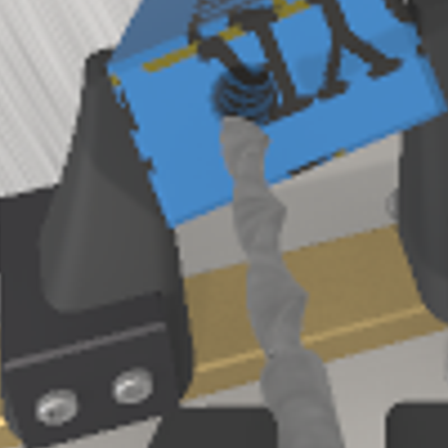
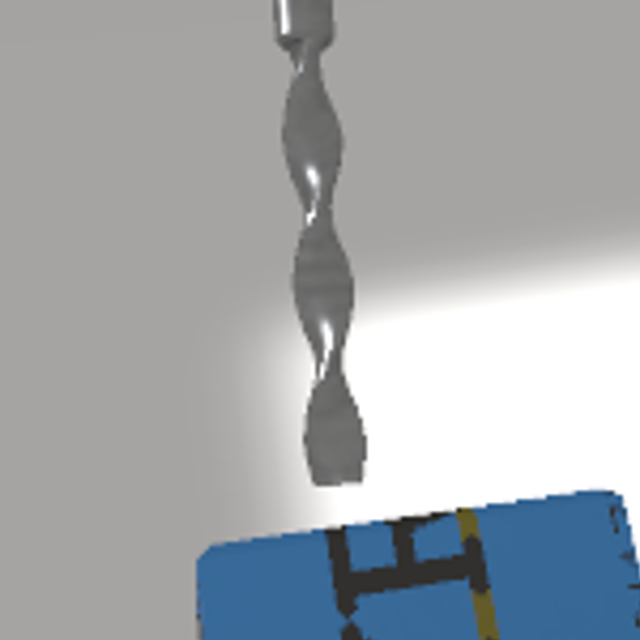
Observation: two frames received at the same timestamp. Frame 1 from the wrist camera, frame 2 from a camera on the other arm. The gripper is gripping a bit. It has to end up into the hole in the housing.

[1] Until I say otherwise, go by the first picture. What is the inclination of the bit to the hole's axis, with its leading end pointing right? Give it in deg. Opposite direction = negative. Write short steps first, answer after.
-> Leading end at (243, 130)
30 mm back along its center line: (295, 388)
If it were straight, that would be at (229, 290)
The difference has a component of 73.9 px right
At about 17.55 px/mm, that's 73.9 / 17.55 = 4.2 mm
Its rear end leans asin(4.2 / 30) = 8° that way, so its leading end points left
=> -8
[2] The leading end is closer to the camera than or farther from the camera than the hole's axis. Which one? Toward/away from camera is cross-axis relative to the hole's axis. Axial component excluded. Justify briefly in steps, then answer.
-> The first picture: leading end at (243, 130), hole at (245, 98)
The second picture: leading end at (338, 485), hole at (354, 544)
Let g be the gap along the axis, d the offset away from the first picture's camera, and s the offset to the right in the first picture
s ≈ 0.0 mm
In the first picture it looks 2.4 mm out along the axis: 0.27 g + 0.96 d = 2.4
In the second picture it looks 3.7 mm out along the axis: 0.99 g + 0.16 d + 0.05 s = 3.7
Solving: g = 3.5 mm, d = 1.5 mm
=> Farther
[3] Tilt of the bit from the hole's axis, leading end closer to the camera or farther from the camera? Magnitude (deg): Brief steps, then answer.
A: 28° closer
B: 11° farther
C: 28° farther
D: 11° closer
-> Leading end at (243, 130)
30 mm back along its center line: (295, 388)
If it were straight, that would be at (229, 290)
The difference has a component of 100.0 px farther from the camera
At about 17.88 px/mm, that's 100.0 / 17.88 = 5.6 mm
Its rear end leans asin(5.6 / 30) = 11° that way, so its leading end points closer to the camera
=> D
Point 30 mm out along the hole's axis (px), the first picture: (233, 239)
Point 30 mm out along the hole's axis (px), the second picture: (291, 126)
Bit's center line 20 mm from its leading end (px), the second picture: (315, 174)
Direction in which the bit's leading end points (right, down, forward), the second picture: [0.09, 0.98, -0.17]
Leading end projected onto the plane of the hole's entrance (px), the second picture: (346, 542)
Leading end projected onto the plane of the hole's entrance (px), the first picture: (244, 117)
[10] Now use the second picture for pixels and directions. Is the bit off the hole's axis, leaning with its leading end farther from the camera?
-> Yes
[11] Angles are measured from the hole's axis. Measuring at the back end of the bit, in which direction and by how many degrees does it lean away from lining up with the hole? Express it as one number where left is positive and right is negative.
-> -4°
